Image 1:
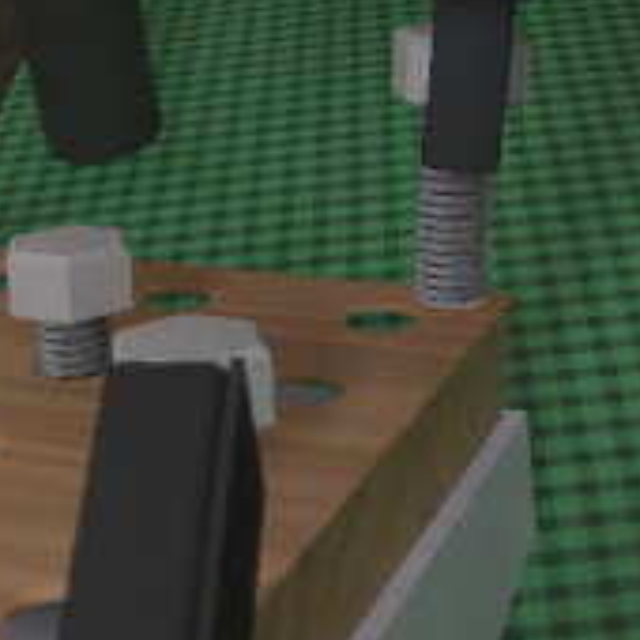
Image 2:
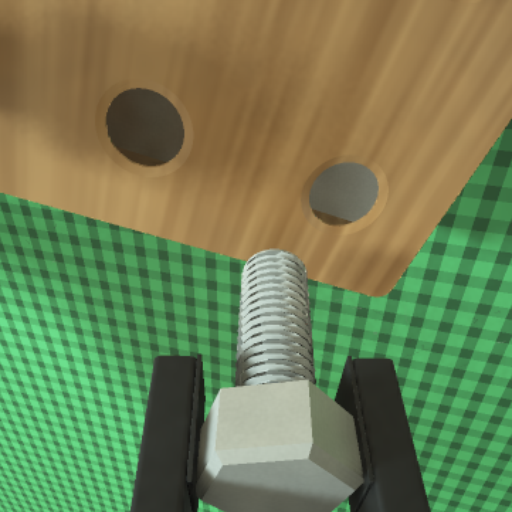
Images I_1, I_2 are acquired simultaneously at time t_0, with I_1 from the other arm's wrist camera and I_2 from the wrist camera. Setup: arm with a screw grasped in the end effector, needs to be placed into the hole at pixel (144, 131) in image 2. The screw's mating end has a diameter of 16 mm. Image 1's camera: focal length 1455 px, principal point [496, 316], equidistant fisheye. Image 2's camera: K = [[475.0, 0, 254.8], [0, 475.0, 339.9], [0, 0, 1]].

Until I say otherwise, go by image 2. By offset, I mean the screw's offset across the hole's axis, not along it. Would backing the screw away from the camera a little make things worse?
Yes
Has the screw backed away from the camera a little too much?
Yes
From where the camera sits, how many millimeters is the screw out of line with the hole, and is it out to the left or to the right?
32.0 mm, to the right
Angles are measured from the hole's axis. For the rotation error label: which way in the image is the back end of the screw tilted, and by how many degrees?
Left, 2°
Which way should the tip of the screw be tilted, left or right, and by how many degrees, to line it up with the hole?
Left, 2 degrees
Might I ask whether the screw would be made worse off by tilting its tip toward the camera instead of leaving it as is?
Yes
